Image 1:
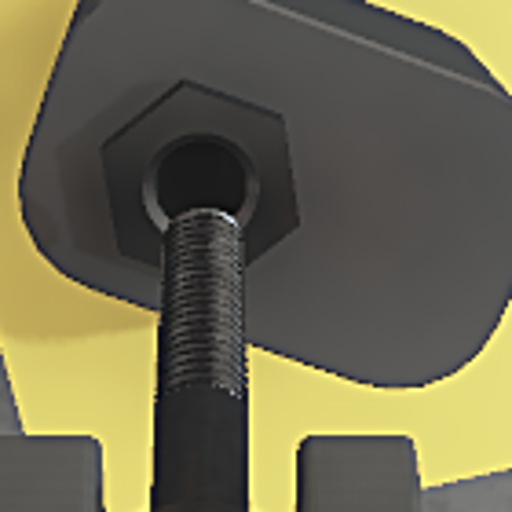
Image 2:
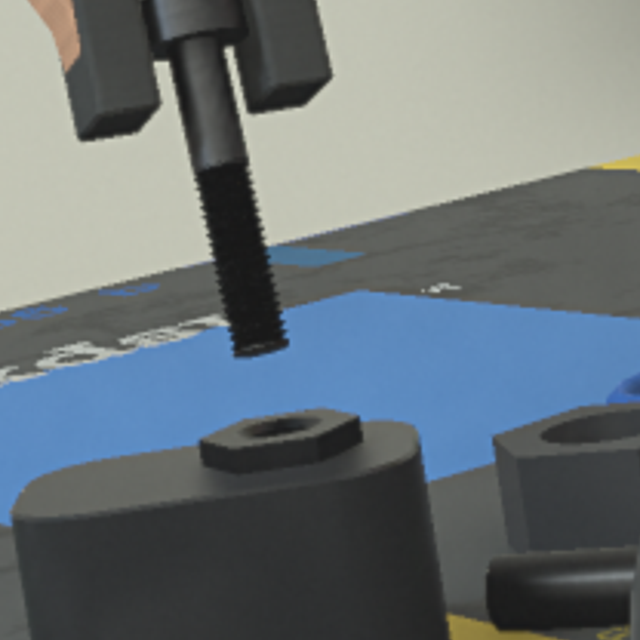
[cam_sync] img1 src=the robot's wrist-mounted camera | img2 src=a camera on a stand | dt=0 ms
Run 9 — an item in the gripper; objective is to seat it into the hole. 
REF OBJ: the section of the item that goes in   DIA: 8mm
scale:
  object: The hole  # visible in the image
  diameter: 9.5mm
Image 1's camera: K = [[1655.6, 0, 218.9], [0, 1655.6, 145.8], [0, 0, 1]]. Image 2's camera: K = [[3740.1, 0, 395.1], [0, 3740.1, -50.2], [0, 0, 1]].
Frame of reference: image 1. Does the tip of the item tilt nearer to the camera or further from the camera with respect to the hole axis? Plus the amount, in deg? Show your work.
If it were straight, the item would be seen about 18° from end-on
It's seen about 36° from end-on
Its tail end leans 36 - 18 = 18° further from the camera, so its tip points nearer to the camera
Final answer: Nearer, 18°
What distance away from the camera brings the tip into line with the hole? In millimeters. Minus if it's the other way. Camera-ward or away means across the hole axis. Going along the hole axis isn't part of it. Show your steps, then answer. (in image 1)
Image 1: tip at (203, 239), hole at (201, 189)
Image 2: tip at (261, 351), hole at (278, 427)
Let g be the gap along the axis, d the offset away from image 1's camera, and s the offset to the right in image 1
s ≈ -0.1 mm
In image 1 it looks 4.8 mm out along the axis: 0.28 g + 0.96 d = 4.8
In image 2 it looks 10.1 mm out along the axis: 0.98 g + 0.18 d - 0.06 s = 10.1
Solving: g = 9.9 mm, d = 2.1 mm
Final answer: -2.1
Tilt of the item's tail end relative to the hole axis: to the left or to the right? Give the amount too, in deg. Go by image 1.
Left, 3°
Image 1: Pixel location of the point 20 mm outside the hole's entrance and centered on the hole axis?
(205, 251)
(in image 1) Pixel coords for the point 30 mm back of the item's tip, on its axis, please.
(200, 458)
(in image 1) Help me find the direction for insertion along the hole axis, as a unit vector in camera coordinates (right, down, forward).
[-0.03, -0.25, 0.97]
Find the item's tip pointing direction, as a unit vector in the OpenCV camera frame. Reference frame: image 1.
[0.00, -0.54, 0.84]
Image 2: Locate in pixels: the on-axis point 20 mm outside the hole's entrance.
(254, 278)
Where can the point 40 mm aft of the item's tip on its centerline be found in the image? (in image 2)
(198, 62)
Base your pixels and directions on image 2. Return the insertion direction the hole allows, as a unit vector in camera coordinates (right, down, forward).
[0.15, 0.99, 0.07]
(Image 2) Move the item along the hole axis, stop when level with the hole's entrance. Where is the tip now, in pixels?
(273, 425)
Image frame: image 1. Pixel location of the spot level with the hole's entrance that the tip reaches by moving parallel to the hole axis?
(201, 209)
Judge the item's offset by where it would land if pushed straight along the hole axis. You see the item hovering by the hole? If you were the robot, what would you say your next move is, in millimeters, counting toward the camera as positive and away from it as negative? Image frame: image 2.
+2.0 mm
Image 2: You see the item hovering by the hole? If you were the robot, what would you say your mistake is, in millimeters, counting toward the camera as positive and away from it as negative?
-2.0 mm
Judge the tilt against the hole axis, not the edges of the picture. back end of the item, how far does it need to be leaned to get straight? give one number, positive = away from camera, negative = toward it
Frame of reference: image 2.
-18°
